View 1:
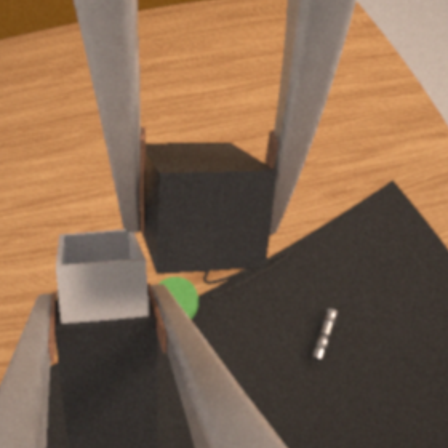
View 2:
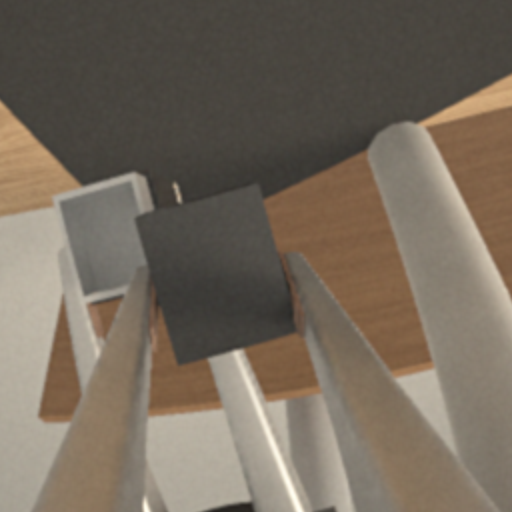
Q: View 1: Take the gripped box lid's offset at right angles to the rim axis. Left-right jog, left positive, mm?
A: 31.5 mm
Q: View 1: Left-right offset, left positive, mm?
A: -31.5 mm
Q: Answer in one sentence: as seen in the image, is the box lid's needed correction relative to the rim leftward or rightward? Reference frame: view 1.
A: Its needed correction is leftward.
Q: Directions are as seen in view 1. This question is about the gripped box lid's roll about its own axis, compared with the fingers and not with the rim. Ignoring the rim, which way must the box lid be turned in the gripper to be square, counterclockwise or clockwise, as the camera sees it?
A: It must be turned clockwise in the gripper.
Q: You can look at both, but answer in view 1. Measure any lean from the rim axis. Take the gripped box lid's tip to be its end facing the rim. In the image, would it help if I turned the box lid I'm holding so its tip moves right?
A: Yes
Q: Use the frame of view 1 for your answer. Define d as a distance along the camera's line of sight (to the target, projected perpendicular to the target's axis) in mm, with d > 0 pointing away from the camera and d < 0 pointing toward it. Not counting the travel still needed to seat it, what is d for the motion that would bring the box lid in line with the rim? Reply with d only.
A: 11.0
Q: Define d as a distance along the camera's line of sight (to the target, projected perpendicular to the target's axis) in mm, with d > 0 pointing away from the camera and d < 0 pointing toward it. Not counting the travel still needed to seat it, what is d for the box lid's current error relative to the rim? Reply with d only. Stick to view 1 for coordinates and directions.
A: -11.0
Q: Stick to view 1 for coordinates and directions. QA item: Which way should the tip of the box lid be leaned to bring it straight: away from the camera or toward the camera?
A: The tip should be leaned 4.8° toward the camera.
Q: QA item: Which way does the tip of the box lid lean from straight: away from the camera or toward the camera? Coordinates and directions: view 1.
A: The tip leans 4.8° away from the camera.
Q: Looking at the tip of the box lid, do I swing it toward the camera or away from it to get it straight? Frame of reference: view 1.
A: Toward
